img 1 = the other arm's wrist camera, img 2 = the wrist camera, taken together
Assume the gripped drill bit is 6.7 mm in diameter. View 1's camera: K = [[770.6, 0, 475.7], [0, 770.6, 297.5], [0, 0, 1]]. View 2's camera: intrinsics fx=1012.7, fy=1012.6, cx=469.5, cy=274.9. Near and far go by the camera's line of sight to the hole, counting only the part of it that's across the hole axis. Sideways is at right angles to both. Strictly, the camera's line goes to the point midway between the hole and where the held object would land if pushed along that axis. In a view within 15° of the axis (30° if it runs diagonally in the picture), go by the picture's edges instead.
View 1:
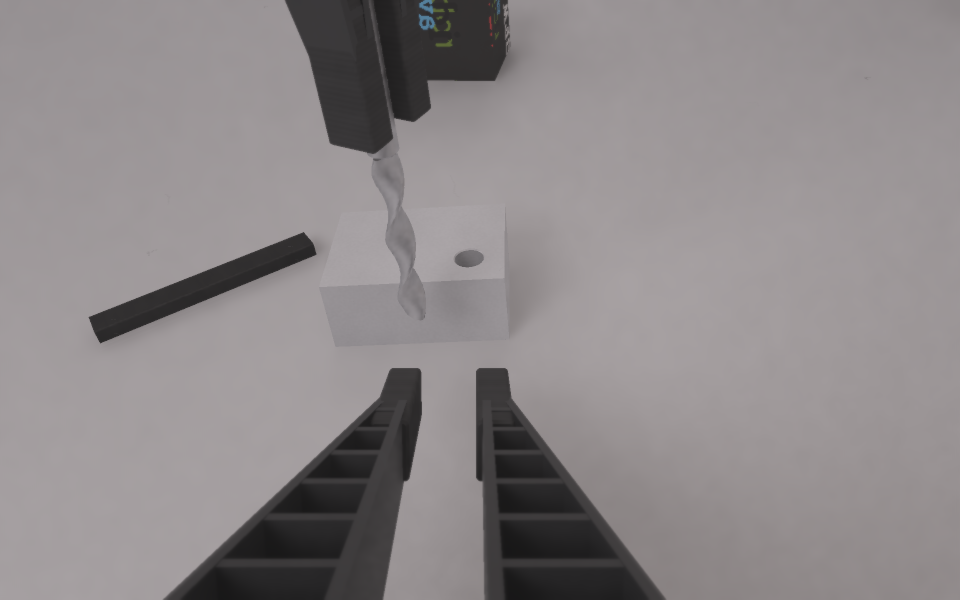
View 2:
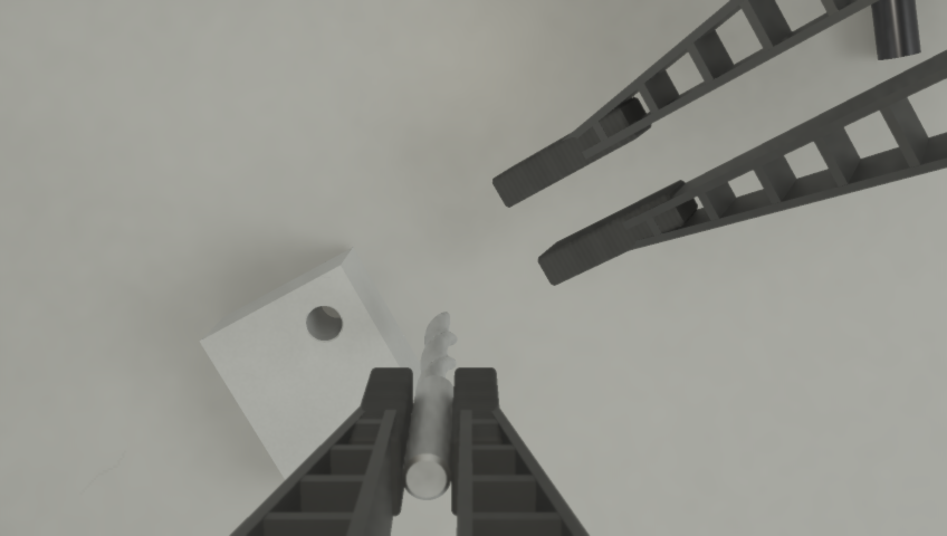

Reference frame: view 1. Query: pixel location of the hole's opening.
(469,257)

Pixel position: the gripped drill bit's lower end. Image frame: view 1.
(414,313)

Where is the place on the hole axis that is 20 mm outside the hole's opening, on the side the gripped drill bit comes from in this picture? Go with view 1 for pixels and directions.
(461,192)

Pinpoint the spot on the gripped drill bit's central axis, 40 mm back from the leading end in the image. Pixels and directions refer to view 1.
(386,168)

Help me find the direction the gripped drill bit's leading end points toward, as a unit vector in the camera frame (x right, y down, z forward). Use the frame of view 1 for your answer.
[0.09, 0.76, 0.64]

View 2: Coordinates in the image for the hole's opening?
(323,323)

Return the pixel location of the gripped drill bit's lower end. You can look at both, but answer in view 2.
(442,326)

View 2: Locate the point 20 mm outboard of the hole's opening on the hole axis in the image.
(307,350)

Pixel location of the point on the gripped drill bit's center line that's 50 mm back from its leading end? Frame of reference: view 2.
(434,405)

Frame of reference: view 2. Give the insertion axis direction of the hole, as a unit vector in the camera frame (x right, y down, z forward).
[0.01, -0.21, 0.98]

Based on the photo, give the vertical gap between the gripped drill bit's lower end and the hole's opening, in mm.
0.2 mm

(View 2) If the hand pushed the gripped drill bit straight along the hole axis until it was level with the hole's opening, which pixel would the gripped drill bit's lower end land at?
(442,326)

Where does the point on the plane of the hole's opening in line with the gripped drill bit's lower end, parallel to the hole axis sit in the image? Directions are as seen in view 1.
(414,314)

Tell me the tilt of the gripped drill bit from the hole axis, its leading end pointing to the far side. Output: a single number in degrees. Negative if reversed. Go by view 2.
0

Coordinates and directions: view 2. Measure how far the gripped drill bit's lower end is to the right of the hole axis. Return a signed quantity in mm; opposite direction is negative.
23.4

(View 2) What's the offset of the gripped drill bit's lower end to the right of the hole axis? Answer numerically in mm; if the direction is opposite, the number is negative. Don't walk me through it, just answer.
23.4
